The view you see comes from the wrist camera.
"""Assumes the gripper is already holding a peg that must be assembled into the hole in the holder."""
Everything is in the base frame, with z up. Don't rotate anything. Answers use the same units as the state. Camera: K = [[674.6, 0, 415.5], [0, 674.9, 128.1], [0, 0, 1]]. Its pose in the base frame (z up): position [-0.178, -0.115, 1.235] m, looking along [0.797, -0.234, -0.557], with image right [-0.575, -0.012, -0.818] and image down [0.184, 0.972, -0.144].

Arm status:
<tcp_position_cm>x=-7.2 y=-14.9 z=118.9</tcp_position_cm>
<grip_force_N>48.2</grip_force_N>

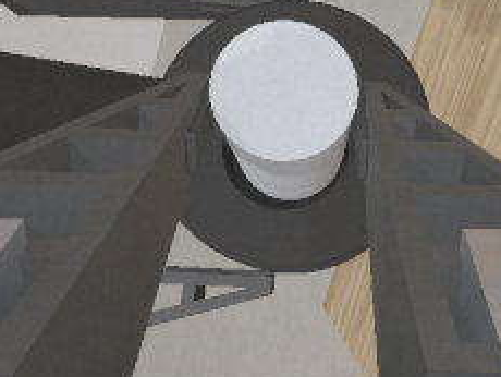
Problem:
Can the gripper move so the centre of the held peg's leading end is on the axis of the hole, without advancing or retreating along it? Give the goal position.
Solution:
x=-7.1 y=-15.0 z=119.0
